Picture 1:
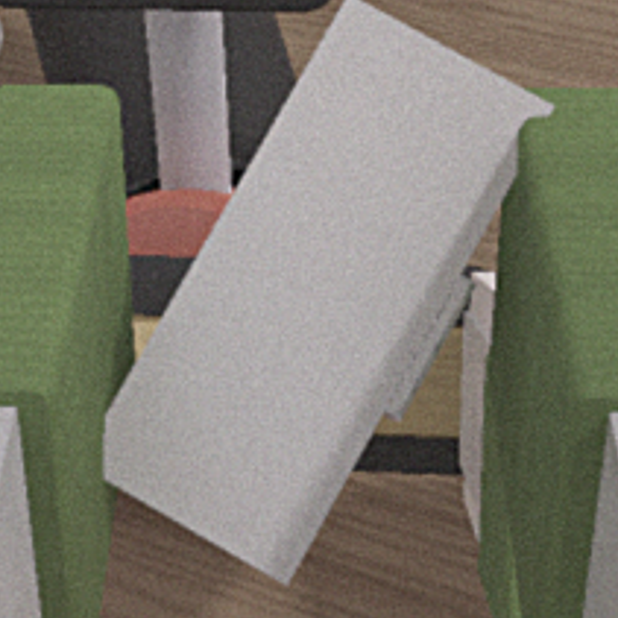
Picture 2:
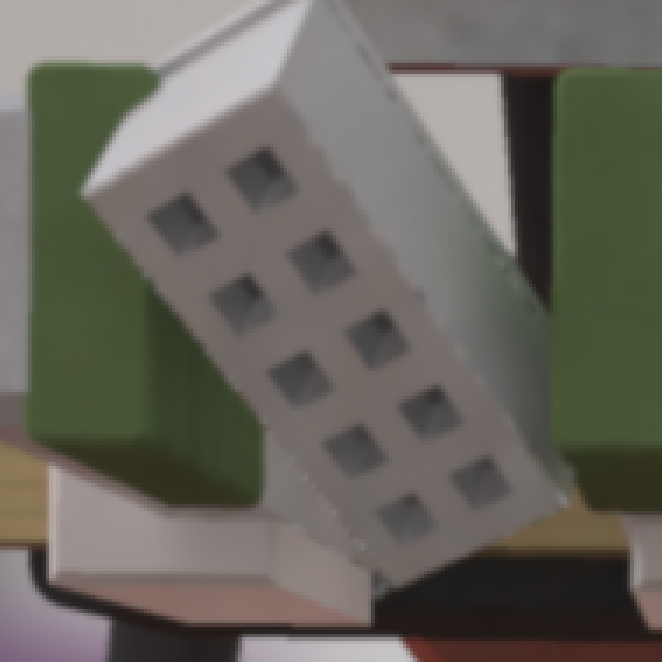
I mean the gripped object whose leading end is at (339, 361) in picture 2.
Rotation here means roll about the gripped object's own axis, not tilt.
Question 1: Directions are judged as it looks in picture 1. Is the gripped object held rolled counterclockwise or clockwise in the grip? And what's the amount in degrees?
29° clockwise
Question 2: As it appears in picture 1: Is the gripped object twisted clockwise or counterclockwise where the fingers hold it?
Clockwise
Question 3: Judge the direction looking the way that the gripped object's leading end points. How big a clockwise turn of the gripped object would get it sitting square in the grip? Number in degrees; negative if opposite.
-29
